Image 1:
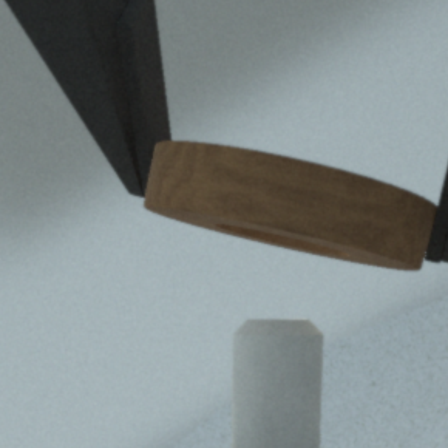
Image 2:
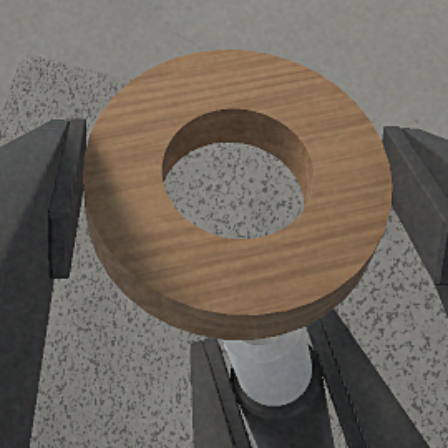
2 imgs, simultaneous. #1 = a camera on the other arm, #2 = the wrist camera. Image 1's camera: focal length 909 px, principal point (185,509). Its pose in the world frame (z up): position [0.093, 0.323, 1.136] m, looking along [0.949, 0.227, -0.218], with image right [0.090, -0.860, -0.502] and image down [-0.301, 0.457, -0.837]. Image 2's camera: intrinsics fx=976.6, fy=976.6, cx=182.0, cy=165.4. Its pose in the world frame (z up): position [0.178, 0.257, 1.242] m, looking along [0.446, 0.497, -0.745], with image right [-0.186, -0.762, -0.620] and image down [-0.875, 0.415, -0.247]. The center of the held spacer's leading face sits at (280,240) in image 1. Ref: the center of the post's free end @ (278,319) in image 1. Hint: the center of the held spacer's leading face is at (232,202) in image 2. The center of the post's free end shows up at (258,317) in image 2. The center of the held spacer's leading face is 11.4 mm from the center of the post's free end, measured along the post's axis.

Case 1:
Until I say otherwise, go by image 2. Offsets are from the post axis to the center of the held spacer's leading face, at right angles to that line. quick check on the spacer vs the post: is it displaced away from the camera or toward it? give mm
away from the camera, 13.3 mm
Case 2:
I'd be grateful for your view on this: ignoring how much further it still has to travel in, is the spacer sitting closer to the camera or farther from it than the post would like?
farther
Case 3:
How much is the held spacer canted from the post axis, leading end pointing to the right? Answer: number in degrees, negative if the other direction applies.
-13
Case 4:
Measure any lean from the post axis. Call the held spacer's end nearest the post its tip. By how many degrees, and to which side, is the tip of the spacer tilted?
13° to the left
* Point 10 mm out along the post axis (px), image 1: (279,243)
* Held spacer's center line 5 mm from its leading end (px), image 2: (235,185)
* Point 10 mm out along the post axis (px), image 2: (251,290)
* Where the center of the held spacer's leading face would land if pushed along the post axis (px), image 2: (242,237)
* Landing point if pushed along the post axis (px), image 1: (279,318)
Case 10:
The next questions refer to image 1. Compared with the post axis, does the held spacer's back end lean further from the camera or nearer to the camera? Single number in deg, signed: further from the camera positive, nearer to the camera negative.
-1
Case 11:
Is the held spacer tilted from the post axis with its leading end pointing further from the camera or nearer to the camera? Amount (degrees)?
1° further
